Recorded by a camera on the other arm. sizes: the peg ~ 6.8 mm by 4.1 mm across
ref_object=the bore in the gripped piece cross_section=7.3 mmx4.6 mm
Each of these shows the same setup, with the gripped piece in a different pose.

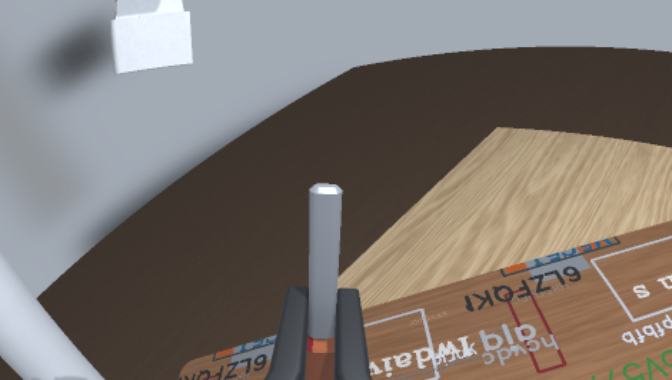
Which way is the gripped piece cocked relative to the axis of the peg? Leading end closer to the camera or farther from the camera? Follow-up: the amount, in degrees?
5° closer

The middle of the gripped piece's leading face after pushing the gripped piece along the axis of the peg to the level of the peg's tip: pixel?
(169, 189)

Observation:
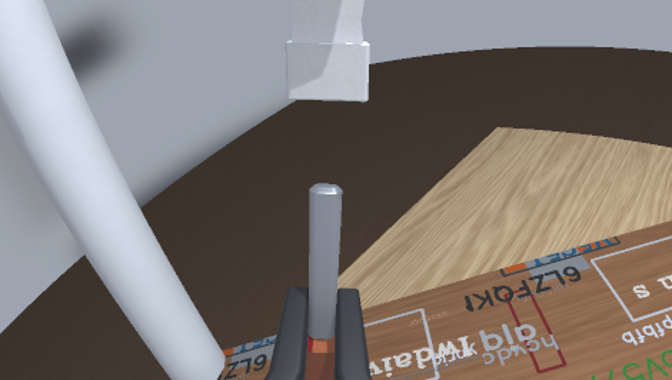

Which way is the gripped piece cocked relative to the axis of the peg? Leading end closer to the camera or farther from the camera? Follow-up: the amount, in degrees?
0°

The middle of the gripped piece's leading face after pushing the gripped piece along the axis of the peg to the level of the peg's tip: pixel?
(325, 185)
